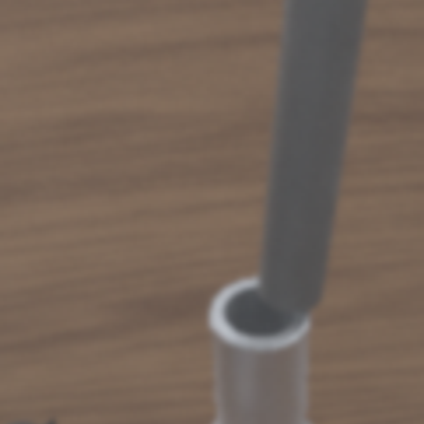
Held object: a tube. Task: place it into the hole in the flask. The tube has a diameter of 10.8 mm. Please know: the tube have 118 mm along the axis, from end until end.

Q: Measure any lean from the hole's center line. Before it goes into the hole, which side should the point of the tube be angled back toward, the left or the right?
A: It should be angled back toward the right.
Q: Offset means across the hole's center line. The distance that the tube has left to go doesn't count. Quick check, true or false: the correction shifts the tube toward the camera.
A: True
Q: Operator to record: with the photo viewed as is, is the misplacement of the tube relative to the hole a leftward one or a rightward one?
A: Rightward
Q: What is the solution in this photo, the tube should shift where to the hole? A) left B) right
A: A
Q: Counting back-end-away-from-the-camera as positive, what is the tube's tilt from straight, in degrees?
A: 4 degrees
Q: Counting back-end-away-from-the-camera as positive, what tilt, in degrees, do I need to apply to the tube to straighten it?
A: -4 degrees
